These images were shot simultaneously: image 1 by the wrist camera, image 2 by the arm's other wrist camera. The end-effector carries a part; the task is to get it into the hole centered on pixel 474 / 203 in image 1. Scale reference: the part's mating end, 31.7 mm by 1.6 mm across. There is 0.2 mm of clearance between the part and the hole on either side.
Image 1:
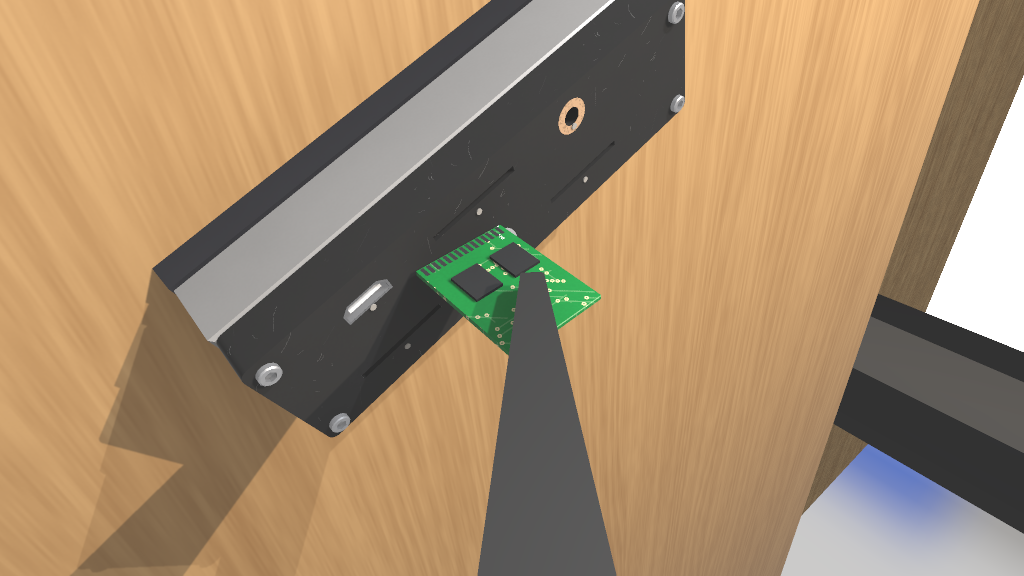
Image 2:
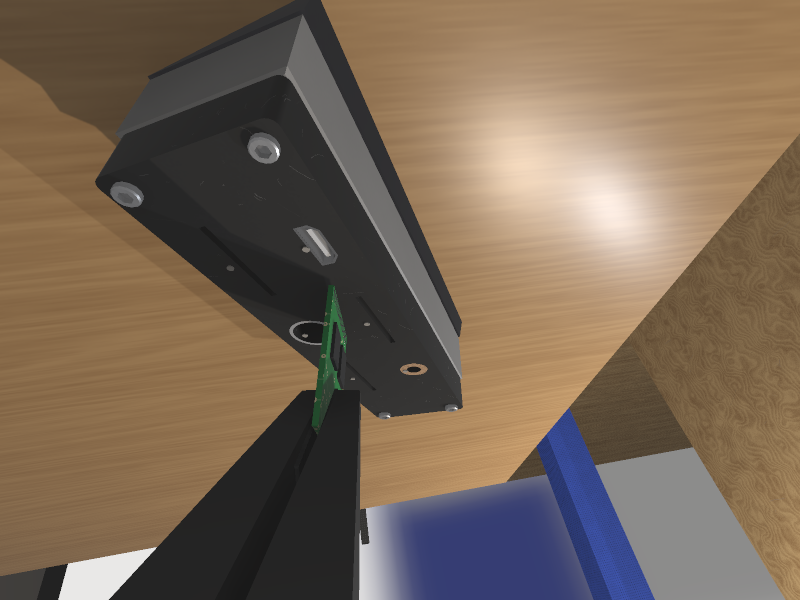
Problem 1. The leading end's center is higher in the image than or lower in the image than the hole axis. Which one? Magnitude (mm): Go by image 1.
14 mm lower

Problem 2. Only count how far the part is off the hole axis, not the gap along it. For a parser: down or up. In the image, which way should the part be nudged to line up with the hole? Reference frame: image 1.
up

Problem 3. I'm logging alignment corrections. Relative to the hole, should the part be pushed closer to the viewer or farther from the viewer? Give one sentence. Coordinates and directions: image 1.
It should be pushed closer to the viewer.

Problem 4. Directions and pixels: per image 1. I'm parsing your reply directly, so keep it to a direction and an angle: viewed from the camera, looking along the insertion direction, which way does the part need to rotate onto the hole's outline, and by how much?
counterclockwise 19°

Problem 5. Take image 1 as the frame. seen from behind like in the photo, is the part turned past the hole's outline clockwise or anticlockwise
clockwise
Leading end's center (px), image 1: (459, 248)
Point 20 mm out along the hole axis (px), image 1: (521, 235)
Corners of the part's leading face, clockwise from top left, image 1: (415, 271), (499, 224), (499, 228), (416, 275)
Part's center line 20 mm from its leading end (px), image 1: (503, 283)
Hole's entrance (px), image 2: (377, 321)
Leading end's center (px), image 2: (338, 313)
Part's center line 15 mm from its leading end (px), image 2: (334, 354)
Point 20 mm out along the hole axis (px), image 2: (375, 375)
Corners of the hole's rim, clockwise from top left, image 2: (355, 297), (360, 296), (395, 342), (390, 342)
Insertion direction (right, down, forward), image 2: [0.00, -0.83, 0.56]
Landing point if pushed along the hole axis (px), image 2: (338, 309)
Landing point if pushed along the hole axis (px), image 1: (457, 246)
